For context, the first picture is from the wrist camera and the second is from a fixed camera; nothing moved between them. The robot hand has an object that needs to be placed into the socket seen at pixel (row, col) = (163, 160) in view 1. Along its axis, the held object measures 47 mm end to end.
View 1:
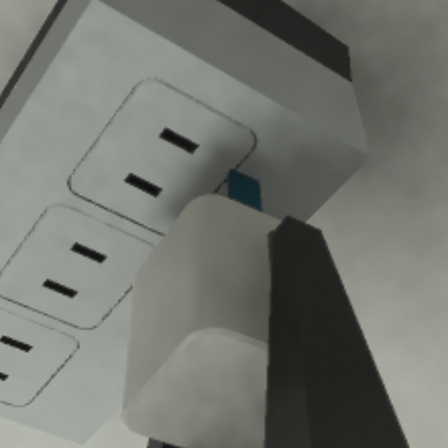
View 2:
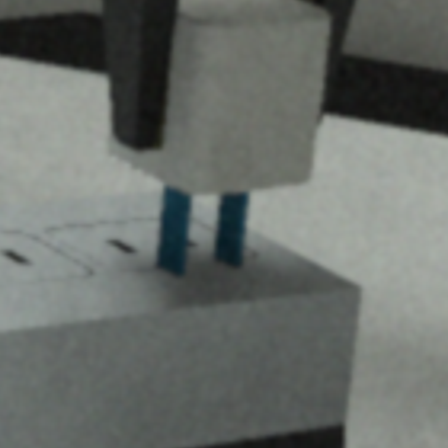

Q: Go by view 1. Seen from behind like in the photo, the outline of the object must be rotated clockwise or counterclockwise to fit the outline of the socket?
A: clockwise
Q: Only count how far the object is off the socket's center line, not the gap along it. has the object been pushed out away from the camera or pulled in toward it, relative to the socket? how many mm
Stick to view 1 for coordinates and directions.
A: pushed out away from the camera, 8.0 mm
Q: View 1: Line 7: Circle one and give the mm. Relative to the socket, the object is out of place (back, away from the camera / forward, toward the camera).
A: Back, away from the camera, 8.0 mm
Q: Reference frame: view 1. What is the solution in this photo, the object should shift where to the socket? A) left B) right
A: A
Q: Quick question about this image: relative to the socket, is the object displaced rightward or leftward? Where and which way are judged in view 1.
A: It's displaced rightward.
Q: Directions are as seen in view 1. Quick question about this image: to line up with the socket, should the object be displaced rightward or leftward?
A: It should be displaced leftward.
